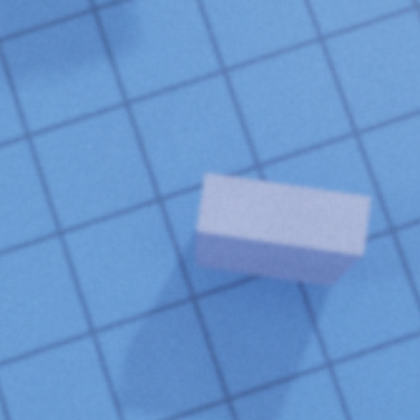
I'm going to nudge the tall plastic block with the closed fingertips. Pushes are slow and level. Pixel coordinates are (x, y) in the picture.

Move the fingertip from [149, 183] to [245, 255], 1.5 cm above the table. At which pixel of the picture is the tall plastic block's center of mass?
[274, 234]

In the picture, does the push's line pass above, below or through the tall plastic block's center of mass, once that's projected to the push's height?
Below it

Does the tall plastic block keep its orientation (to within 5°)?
No.
